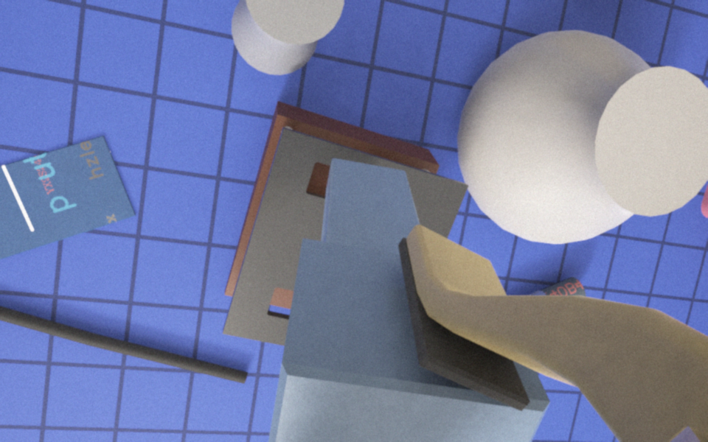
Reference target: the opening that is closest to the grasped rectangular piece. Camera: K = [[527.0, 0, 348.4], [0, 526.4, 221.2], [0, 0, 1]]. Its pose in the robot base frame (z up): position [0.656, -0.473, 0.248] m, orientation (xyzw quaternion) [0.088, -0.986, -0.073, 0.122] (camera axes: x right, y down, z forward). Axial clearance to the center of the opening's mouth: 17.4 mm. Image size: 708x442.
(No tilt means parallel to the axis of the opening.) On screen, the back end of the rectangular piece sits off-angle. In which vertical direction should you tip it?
Up
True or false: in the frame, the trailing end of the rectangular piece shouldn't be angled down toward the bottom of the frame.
True
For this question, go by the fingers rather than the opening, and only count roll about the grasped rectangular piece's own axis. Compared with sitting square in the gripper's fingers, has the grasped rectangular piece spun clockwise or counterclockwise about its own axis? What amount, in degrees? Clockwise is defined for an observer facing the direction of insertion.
counterclockwise, 18 deg
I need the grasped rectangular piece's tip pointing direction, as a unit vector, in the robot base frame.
[-0.16, -0.31, -0.94]
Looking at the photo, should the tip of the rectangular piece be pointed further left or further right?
It should be pointed further left.
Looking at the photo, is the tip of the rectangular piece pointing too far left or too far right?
It's pointing too far right.
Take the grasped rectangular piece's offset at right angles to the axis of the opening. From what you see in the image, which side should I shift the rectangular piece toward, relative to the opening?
The left
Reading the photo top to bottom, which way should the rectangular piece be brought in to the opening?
Toward the bottom
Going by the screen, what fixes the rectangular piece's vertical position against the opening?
Bring it lower
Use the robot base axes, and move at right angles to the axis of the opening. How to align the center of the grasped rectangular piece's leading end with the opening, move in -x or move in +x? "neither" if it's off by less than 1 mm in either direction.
+x
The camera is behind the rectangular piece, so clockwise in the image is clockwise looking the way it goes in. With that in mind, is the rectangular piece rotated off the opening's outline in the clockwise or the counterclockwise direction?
It's rotated off in the counterclockwise direction.
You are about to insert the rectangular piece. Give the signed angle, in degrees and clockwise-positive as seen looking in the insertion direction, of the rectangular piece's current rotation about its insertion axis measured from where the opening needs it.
-9°
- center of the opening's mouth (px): [342, 186]
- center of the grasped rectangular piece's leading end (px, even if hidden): [365, 180]
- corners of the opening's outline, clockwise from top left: [315, 161], [379, 180], [369, 211], [305, 193]
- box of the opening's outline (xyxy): [305, 161, 379, 211]
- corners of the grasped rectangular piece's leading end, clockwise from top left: [334, 159], [402, 172], [395, 199], [329, 188]
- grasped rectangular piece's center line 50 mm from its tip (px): [371, 249]
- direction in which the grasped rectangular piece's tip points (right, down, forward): [0.00, -0.44, 0.90]
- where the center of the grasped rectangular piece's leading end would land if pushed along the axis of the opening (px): [356, 169]
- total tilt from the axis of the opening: 13 deg
